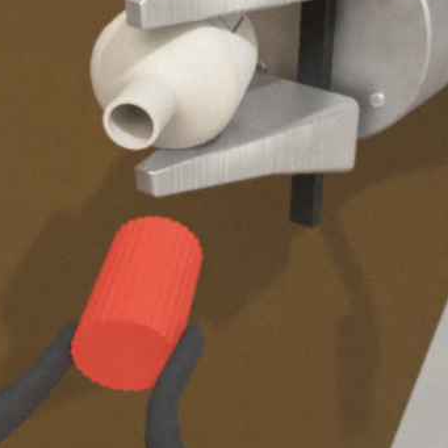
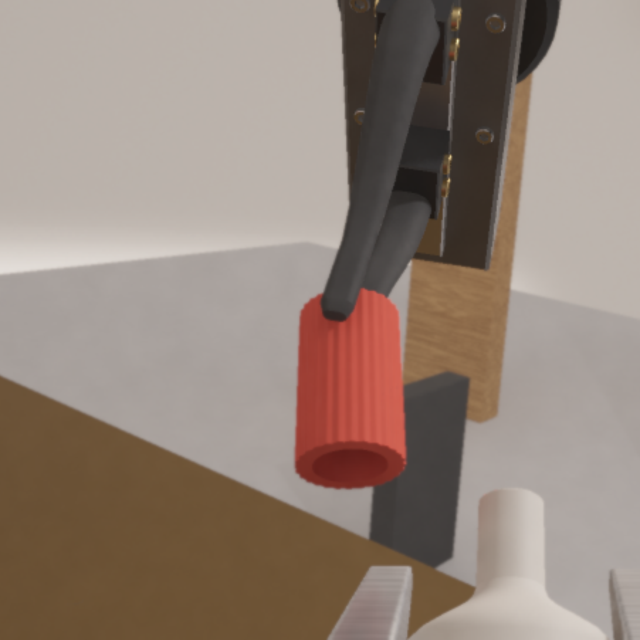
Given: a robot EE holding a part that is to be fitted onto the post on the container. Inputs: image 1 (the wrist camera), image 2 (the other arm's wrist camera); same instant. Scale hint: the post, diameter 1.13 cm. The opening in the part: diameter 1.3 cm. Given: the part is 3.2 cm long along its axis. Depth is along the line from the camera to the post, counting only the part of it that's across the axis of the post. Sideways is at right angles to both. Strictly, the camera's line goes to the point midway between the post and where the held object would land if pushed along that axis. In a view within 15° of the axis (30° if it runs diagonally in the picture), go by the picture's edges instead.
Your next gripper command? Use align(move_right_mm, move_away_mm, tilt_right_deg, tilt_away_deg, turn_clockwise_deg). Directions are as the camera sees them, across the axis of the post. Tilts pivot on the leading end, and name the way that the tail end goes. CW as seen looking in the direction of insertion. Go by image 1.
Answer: align(-18.3, -21.7, -6, -4, 0)
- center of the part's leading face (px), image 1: [158, 251]
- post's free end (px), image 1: [130, 124]
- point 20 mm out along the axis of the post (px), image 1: [98, 165]
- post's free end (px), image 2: [511, 502]
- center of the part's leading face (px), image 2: [350, 466]
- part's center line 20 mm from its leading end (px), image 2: [350, 368]
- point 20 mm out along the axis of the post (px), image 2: [511, 405]
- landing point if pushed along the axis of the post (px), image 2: [347, 486]
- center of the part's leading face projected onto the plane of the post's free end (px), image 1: [162, 242]
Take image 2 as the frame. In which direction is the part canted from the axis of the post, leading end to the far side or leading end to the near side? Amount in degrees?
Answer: 3 deg to the far side
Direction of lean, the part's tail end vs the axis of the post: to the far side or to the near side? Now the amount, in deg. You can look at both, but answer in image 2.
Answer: 3 deg to the near side
